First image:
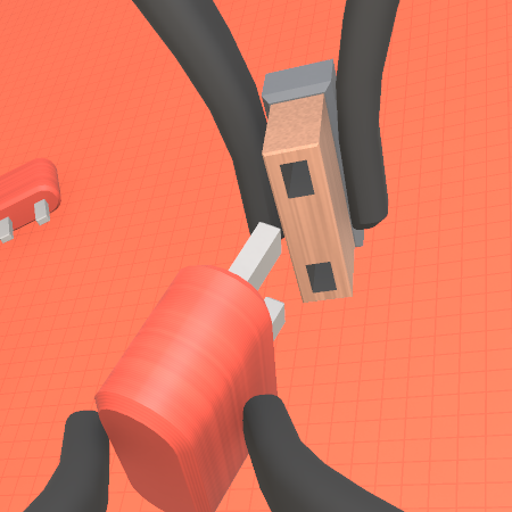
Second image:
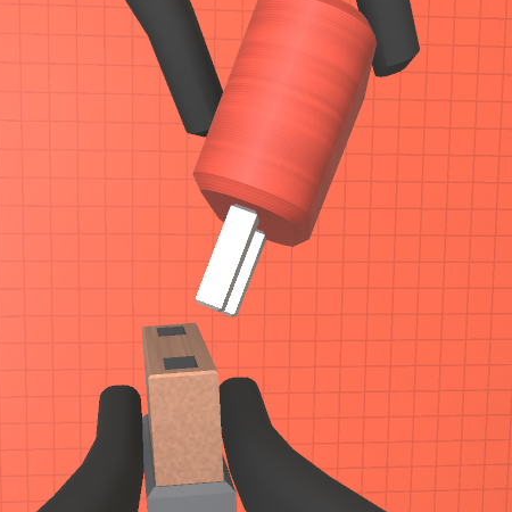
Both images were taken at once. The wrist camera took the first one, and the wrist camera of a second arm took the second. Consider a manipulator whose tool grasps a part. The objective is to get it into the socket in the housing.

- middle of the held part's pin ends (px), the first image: (274, 273)
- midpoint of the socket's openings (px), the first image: (309, 231)
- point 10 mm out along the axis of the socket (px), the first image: (306, 266)
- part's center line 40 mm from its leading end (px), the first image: (165, 448)
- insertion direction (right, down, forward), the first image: [0.17, -0.75, 0.64]
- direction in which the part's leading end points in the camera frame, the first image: [0.50, -0.79, 0.34]
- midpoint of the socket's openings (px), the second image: (175, 345)
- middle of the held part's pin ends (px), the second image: (217, 311)
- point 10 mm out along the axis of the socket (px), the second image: (171, 282)
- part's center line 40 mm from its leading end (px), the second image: (308, 72)
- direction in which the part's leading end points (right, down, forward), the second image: [-0.35, 0.93, 0.09]
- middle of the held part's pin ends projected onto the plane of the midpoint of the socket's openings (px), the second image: (218, 334)
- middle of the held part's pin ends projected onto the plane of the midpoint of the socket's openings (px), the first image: (276, 260)
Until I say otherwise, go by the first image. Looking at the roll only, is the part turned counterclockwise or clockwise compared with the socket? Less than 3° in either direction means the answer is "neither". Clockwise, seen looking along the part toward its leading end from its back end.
clockwise
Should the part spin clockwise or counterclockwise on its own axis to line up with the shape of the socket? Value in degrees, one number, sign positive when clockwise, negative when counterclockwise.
-15
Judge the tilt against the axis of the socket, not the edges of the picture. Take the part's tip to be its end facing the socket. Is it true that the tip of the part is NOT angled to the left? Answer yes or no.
yes
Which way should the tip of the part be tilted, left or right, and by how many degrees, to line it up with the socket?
Left, 21 degrees
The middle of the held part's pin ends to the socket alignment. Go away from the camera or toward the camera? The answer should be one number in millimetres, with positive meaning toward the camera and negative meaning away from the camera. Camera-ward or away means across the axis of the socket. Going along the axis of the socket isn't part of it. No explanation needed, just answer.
7.4
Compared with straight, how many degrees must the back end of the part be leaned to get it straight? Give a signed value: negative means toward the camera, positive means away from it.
-16°
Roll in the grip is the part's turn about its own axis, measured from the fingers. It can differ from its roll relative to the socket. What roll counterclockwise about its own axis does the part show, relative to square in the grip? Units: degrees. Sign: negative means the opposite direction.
9
